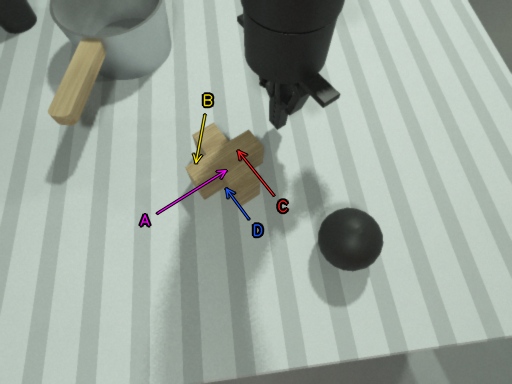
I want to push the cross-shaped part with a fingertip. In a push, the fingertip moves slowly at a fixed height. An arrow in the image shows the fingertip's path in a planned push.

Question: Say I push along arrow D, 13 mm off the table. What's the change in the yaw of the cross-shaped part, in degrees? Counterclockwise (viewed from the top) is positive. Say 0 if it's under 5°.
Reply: -9
